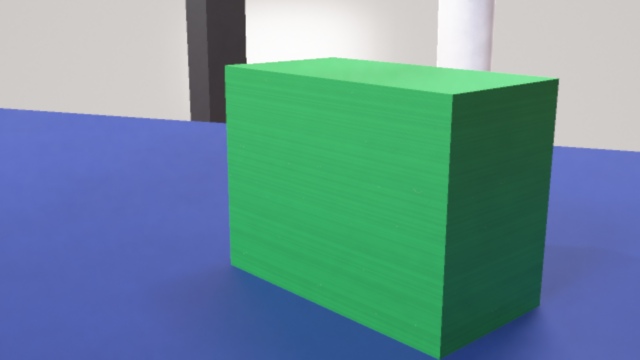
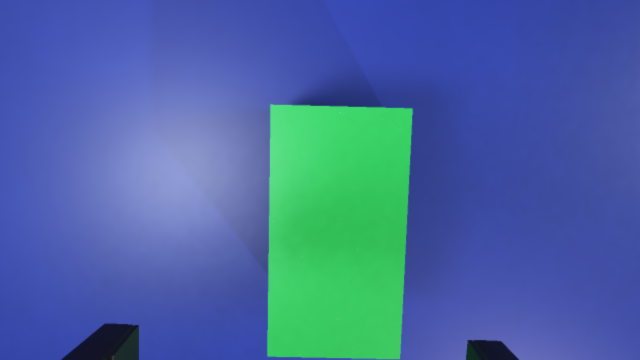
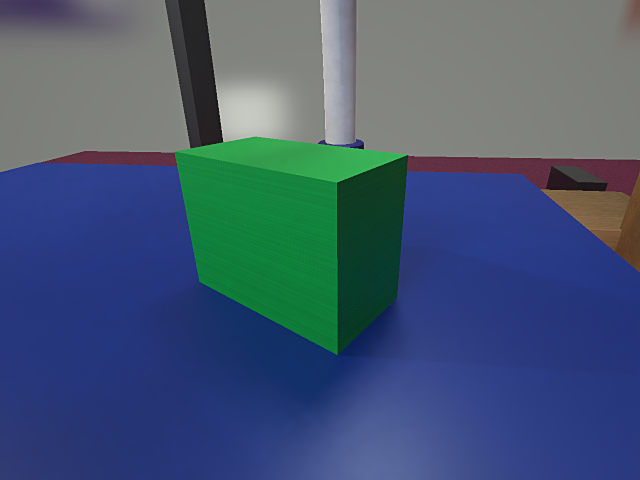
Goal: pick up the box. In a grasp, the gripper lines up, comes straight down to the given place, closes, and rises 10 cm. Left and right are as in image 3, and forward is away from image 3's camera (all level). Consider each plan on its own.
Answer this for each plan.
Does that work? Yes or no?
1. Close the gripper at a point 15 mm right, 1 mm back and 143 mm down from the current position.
No
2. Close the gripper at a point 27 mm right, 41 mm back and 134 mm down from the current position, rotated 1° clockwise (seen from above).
Yes
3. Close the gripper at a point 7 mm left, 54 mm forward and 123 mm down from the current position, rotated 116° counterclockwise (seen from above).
No
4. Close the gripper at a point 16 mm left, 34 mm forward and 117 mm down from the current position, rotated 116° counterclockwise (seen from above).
No
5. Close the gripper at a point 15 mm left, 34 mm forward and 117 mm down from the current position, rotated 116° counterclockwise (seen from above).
No
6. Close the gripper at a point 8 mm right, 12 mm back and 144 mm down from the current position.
Yes
